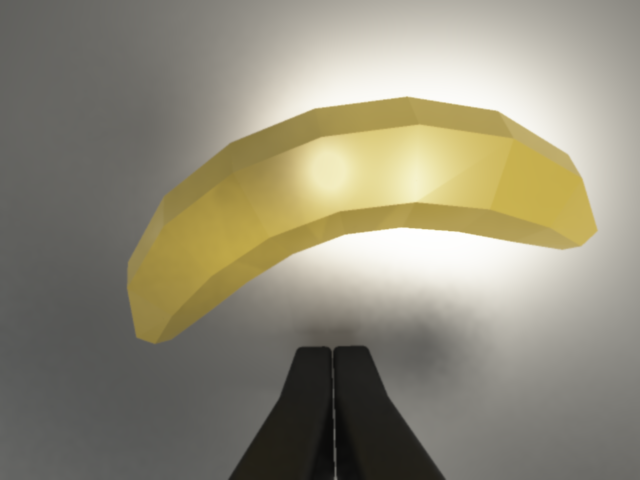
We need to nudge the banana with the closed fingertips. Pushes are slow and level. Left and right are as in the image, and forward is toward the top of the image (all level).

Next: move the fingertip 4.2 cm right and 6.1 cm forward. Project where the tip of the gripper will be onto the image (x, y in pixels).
(510, 155)

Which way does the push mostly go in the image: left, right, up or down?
up

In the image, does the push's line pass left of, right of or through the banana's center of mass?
Right of it

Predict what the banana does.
It slides, and turns counterclockwise by about 25° (seen from above).

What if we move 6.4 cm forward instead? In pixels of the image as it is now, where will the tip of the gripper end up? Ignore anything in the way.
(336, 143)

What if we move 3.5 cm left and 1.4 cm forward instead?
(204, 337)
